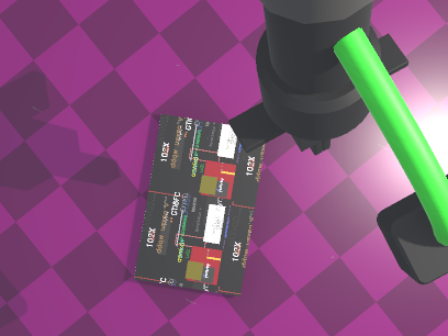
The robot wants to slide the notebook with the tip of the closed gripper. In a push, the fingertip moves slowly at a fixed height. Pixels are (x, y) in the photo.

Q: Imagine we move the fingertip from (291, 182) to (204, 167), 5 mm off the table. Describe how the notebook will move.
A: It slides, and turns counterclockwise by about 30° (seen from above).

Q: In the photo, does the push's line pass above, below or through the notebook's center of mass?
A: Above it

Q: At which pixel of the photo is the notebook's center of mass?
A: (200, 204)

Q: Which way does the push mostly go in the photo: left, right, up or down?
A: left
